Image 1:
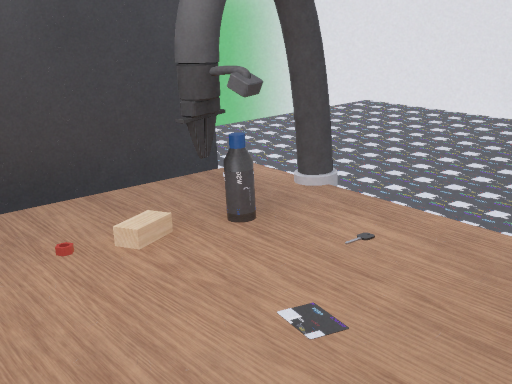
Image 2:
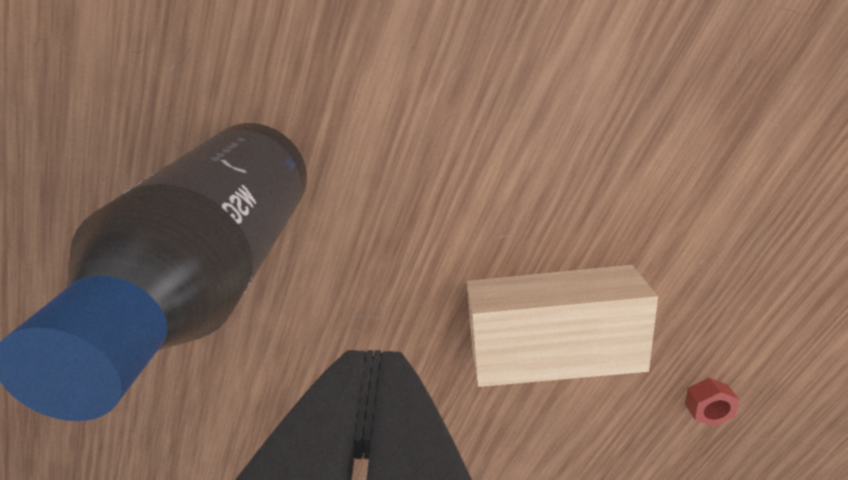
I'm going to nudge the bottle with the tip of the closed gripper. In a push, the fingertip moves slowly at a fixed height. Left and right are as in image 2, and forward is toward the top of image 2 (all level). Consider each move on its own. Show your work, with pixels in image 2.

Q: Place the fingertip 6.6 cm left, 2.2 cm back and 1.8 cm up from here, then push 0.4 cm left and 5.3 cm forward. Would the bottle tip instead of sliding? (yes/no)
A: Center of mass: (207, 223)
Path: (141, 463) to (65, 309)
The push is 14.2 cm up, and the edge of the base is 2.6 cm past the center of mass.
Tipping takes table friction over about 0.2, and most tables have more.
Answer: yes

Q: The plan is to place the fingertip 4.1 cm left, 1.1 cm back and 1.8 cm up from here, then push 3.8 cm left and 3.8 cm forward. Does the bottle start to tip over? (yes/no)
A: Center of mass: (207, 223)
Path: (223, 433) to (37, 321)
The push is 14.2 cm up, and the edge of the base is 2.6 cm past the center of mass.
Tipping takes table friction over about 0.2, and most tables have more.
Answer: yes
